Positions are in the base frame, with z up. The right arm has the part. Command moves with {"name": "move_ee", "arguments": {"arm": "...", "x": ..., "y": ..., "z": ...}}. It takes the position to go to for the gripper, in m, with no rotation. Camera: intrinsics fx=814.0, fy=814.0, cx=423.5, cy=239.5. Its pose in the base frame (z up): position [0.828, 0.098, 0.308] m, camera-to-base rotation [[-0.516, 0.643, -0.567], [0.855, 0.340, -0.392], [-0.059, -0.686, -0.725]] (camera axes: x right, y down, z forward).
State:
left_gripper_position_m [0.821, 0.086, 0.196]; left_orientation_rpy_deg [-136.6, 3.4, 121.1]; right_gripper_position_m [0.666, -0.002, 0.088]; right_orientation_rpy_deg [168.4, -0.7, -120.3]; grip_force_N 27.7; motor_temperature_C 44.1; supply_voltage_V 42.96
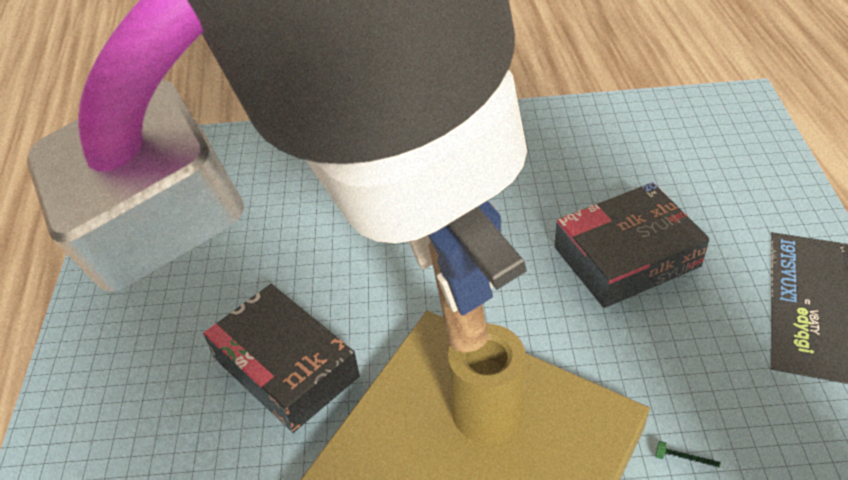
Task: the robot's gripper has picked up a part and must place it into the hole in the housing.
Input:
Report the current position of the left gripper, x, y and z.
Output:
[0.821, 0.086, 0.196]
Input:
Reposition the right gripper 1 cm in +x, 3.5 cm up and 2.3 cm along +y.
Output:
{"name": "move_ee", "arguments": {"arm": "right", "x": 0.676, "y": 0.021, "z": 0.123}}
